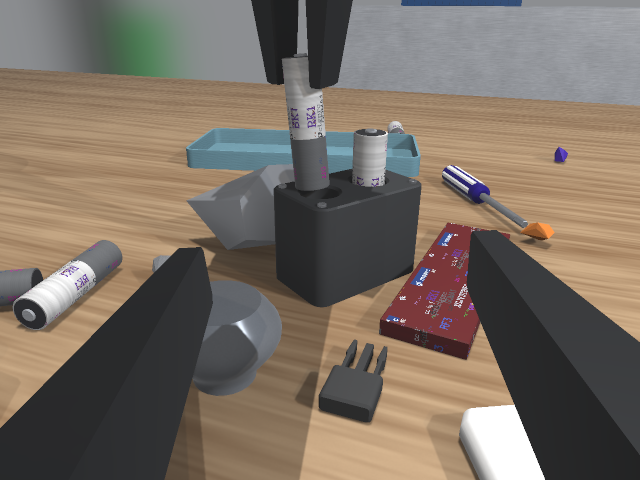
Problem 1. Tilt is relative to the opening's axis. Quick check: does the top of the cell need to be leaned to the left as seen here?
No.
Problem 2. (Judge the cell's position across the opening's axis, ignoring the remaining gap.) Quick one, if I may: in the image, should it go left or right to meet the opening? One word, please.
right
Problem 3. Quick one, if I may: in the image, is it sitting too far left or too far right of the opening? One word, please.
left
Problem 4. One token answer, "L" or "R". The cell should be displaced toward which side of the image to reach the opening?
R
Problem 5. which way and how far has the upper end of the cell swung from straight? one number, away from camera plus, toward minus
+3°
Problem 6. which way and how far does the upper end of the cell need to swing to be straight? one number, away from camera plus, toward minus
-3°
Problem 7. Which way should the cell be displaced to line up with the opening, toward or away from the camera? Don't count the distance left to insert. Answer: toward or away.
toward
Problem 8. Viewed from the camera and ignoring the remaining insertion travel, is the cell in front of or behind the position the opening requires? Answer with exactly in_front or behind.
behind
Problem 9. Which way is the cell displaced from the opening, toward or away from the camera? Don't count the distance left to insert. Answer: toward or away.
away
